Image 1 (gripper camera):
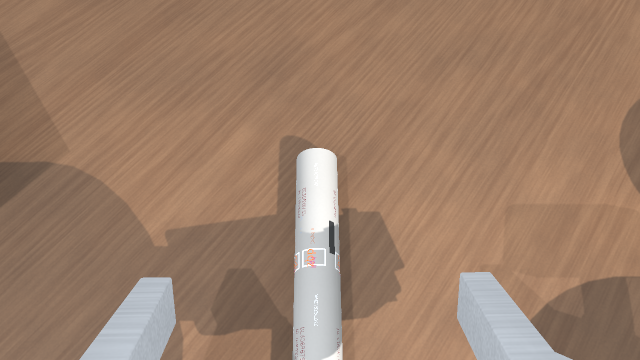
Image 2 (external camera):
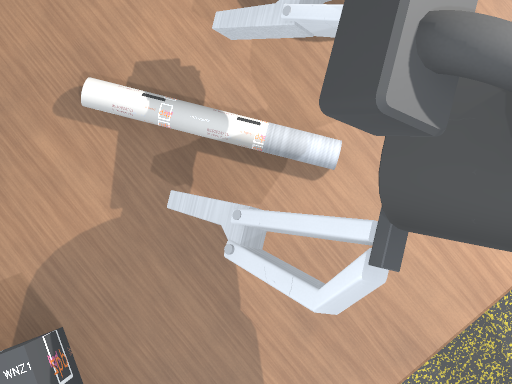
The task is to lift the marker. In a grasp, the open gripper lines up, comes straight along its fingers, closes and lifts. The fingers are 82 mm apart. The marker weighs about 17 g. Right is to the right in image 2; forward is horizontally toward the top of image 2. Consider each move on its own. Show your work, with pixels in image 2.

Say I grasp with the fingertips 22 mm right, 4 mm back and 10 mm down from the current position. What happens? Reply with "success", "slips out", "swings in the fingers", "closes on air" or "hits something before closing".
Open fingertips: (228, 203) and (265, 48)
Their height above the table: 25 mm
Way in: clear.
Between the pads: nothing. They close 4 mm to the side of it.
Answer: closes on air

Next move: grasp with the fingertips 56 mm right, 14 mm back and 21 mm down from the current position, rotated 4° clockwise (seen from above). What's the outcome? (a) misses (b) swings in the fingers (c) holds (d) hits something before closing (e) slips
Open fingertips: (289, 220) and (335, 73)
Their height above the table: 13 mm
Way in: clear.
The fingers overlap it by 13 mm from their tips.
Width at the pads: 15 mm
Once gripped, the pads press on it about 5° from head-on.
Weight: about 17 g
Center of mass: (212, 123)
The pads can hold that.
Answer: c
